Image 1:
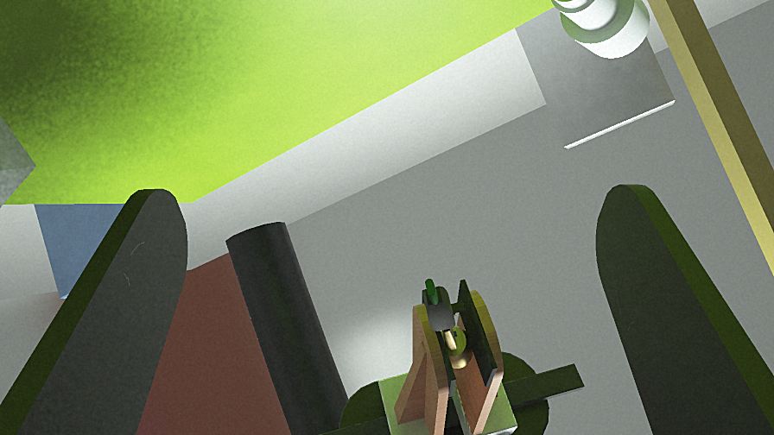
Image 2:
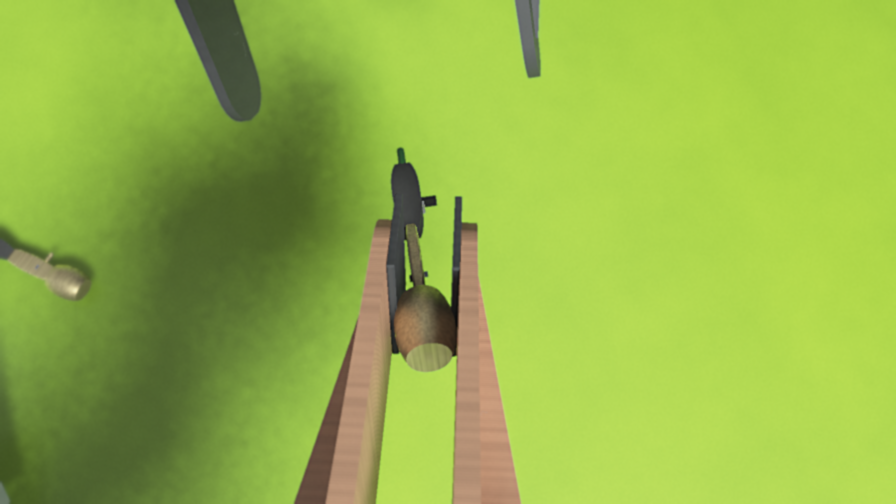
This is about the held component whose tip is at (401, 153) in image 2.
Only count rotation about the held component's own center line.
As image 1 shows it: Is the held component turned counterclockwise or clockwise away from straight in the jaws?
Clockwise

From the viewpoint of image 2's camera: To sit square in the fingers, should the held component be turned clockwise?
Yes

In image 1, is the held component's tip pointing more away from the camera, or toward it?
Toward
